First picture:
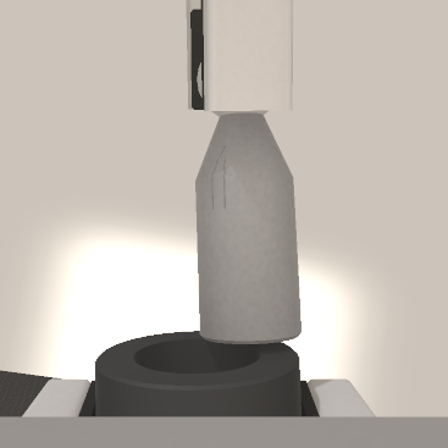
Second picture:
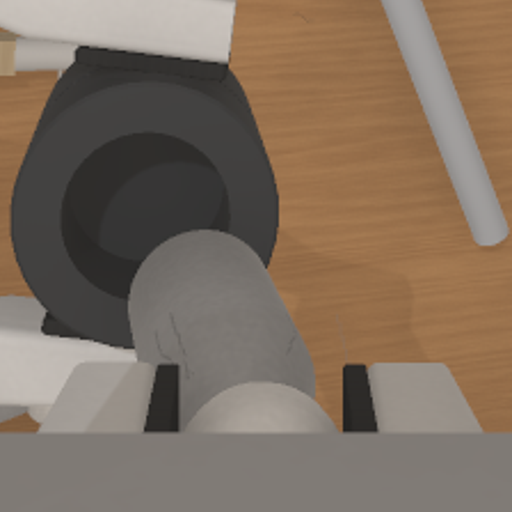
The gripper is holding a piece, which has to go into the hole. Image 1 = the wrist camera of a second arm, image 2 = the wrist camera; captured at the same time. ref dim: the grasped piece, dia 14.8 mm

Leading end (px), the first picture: x=250, y=336
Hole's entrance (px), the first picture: x=197, y=354
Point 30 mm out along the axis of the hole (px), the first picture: x=192, y=133
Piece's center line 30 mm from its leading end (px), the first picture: x=242, y=130
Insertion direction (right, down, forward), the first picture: [0.02, 1.00, -0.09]
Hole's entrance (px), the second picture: x=145, y=216
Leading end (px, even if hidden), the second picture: x=200, y=300
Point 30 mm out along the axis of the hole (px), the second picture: x=143, y=324
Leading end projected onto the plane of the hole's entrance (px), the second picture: x=200, y=298
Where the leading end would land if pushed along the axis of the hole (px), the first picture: x=250, y=341

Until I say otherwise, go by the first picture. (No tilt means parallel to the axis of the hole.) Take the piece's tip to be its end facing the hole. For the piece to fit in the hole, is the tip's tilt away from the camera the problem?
No

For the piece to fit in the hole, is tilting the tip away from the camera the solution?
Yes

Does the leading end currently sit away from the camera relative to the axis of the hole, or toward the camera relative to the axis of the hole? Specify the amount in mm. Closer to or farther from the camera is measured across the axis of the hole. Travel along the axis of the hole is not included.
Away, 6.7 mm

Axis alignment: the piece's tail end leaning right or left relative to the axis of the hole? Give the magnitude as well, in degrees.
Left, 1°

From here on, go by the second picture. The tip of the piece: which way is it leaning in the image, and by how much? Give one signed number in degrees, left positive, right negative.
5°
